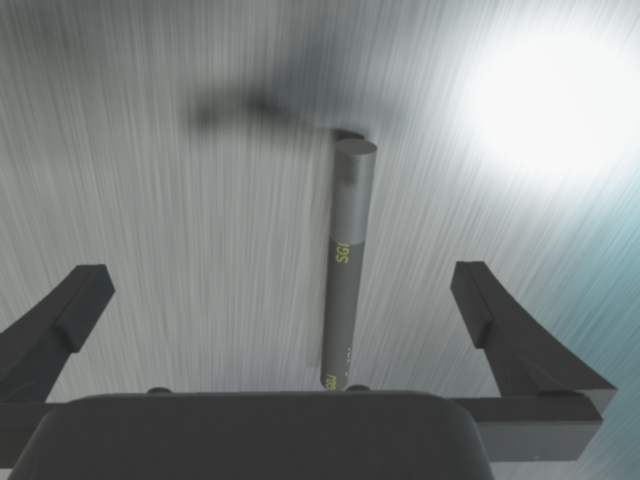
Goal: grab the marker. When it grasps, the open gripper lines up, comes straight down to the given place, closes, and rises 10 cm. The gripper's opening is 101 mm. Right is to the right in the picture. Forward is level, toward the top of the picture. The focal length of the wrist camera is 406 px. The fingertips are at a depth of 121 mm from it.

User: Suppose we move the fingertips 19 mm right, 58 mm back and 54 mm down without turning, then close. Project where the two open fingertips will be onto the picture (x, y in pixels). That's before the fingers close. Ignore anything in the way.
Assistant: (231, 297) and (438, 295)

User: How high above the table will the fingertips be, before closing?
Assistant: 7 mm

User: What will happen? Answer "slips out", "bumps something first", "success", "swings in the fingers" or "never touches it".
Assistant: success

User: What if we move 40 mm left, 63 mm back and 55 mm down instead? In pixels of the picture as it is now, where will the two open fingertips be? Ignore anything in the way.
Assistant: (111, 304) and (316, 302)

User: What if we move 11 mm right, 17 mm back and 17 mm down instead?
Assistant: (176, 284) and (461, 281)
